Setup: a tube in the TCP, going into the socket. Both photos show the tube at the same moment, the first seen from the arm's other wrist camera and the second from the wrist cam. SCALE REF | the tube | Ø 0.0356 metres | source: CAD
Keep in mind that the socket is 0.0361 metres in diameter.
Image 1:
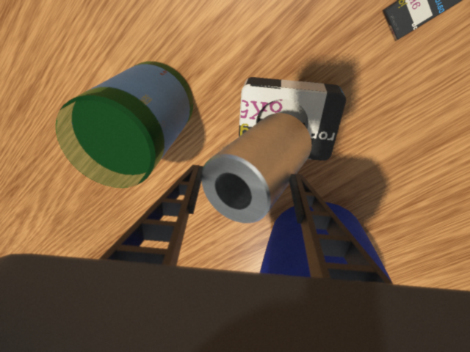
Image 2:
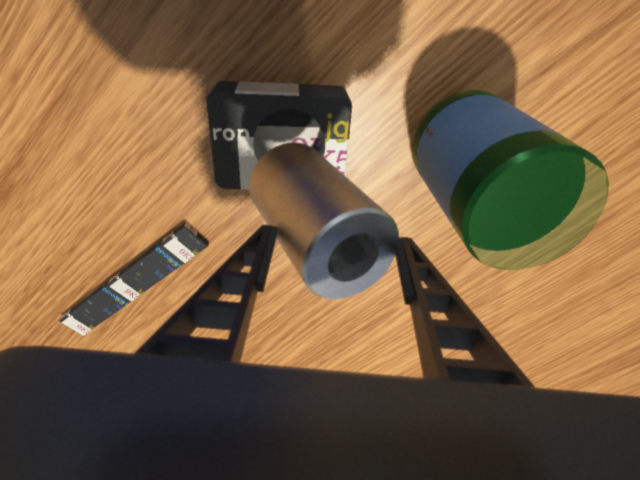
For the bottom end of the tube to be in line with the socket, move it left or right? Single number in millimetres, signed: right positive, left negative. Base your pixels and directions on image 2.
0.1
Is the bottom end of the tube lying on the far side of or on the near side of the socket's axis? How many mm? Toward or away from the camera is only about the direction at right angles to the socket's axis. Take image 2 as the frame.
Far side, 3.4 mm
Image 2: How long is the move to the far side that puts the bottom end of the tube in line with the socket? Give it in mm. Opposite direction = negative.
-3.4
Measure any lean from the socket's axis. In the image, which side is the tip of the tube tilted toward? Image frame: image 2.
Left
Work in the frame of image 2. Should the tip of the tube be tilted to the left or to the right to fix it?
The tip should be tilted to the right.
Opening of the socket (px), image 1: (281, 124)
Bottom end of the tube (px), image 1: (281, 142)
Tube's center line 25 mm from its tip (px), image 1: (264, 160)
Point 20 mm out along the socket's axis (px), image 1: (281, 137)
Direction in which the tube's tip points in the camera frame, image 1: [0.49, -0.46, 0.74]
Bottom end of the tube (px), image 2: (289, 182)
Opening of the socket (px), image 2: (289, 145)
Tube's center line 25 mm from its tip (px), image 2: (312, 209)
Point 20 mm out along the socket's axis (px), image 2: (289, 161)
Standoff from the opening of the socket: 34.3 mm
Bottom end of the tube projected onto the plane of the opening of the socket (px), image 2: (289, 152)
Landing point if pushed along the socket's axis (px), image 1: (282, 119)
